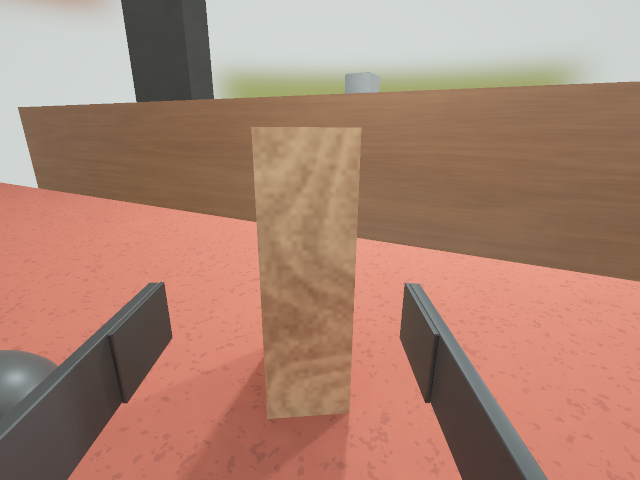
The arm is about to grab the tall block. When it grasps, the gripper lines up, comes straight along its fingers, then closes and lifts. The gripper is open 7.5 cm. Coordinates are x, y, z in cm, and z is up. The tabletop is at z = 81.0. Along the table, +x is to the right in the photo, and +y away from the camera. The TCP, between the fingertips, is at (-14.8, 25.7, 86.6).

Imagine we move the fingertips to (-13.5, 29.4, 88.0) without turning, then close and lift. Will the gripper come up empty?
No.
